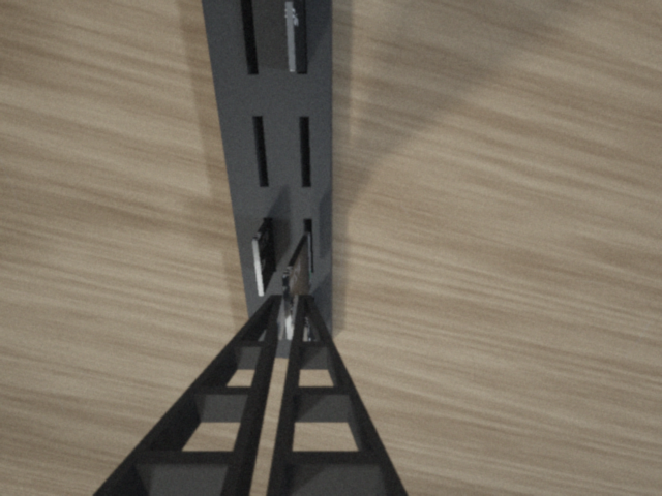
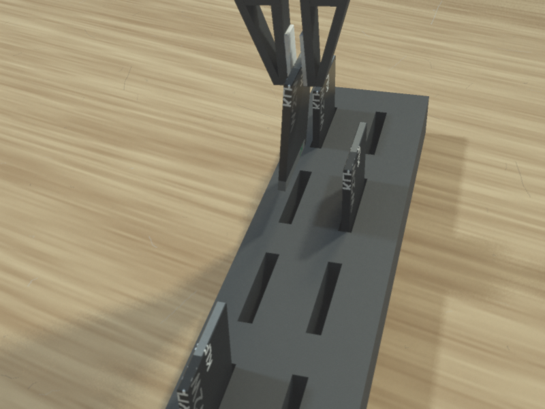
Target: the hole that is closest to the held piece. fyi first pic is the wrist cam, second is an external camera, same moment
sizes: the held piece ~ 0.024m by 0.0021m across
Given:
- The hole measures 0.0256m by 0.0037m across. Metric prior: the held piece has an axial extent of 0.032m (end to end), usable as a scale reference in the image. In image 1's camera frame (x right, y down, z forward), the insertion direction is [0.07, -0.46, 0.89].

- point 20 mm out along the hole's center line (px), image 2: [295, 135]
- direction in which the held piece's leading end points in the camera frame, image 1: [0.14, -0.46, 0.88]
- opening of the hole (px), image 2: [295, 196]

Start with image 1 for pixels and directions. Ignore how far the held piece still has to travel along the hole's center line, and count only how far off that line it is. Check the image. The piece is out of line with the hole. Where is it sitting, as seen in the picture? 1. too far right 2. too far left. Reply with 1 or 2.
1
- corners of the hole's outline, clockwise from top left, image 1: [303, 218], [312, 218], [313, 273], [305, 272]
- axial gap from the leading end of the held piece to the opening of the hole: 10 mm
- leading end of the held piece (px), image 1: [308, 259]
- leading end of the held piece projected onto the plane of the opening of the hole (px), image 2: [292, 194]
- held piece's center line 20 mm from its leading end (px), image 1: [296, 288]
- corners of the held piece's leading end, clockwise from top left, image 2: [298, 142], [305, 144], [285, 192], [277, 190]
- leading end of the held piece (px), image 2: [292, 166]

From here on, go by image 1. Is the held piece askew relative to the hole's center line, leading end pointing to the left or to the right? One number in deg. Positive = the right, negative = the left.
4

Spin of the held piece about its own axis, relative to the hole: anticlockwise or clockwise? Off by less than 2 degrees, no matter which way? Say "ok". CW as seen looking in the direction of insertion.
ok
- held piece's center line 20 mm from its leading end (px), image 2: [296, 103]
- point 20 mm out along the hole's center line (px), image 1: [301, 271]

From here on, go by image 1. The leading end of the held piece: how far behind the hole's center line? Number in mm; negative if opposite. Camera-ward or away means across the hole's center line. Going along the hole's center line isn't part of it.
0
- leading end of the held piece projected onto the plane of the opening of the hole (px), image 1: [311, 248]
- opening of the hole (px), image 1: [308, 246]
